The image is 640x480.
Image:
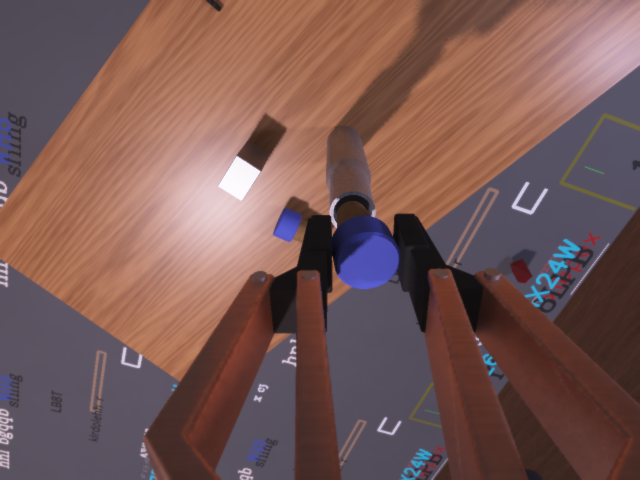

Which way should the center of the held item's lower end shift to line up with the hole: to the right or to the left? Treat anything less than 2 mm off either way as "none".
none
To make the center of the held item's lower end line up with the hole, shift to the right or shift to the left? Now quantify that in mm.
1 mm right
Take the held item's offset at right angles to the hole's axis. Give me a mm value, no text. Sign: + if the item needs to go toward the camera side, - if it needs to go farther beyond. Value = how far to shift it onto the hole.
-2
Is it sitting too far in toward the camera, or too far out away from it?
Too far in toward the camera
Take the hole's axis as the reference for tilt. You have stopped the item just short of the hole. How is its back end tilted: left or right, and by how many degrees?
Right, 6°
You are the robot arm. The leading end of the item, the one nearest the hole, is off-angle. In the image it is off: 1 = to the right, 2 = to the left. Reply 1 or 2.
2
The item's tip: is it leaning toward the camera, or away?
toward
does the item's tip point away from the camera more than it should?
no
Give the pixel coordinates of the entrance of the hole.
(352, 212)
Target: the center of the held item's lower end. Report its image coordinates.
(351, 214)
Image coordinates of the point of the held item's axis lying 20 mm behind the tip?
(358, 234)
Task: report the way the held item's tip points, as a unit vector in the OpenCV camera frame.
[-0.07, -0.48, 0.88]
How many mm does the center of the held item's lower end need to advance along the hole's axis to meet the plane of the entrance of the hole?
6 mm
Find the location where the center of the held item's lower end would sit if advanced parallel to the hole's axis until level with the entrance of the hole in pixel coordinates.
(350, 209)
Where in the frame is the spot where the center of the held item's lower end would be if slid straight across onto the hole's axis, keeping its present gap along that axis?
(353, 217)
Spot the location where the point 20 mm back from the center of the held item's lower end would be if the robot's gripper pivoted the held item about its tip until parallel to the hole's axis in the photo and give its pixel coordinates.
(353, 233)
